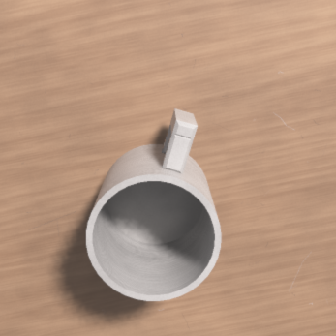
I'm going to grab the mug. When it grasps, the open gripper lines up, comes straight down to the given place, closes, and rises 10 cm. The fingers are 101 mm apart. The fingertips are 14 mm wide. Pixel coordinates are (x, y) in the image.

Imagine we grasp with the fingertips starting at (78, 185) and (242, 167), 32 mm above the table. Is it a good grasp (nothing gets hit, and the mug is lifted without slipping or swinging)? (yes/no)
yes
